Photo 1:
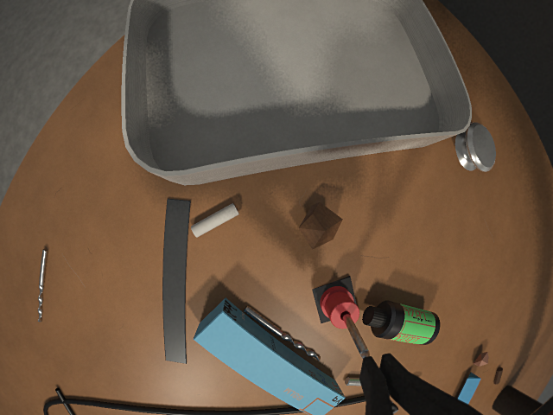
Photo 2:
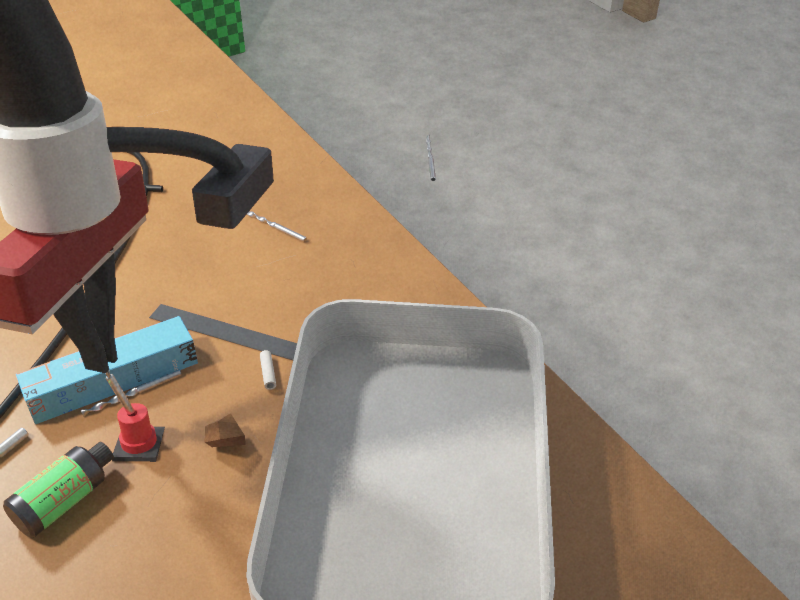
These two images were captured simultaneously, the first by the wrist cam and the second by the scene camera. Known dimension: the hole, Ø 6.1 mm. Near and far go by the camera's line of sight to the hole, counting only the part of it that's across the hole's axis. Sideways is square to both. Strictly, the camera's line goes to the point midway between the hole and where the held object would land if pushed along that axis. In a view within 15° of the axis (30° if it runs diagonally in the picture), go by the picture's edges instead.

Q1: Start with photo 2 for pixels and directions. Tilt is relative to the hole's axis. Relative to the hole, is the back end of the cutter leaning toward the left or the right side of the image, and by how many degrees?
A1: Toward the left side, 15 degrees

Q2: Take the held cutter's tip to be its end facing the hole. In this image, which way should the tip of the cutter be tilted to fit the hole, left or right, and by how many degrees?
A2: Left, 15 degrees
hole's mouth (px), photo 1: (345, 315)
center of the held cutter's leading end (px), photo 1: (346, 316)
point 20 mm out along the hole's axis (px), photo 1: (354, 330)
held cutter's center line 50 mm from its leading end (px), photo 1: (376, 377)
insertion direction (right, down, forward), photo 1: [0.00, 0.00, 1.00]
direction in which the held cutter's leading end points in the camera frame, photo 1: [-0.08, -0.26, 0.96]
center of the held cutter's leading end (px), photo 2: (131, 412)
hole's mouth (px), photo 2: (132, 412)
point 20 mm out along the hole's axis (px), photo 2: (127, 390)
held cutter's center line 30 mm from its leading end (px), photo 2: (111, 379)
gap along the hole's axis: 0.7 mm
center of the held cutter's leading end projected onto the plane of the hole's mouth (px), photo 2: (131, 413)
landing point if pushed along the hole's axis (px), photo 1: (346, 316)

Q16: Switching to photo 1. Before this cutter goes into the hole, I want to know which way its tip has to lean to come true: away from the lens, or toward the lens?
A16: Away from the lens

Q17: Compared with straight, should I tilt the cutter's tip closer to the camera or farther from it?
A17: Farther from the camera.
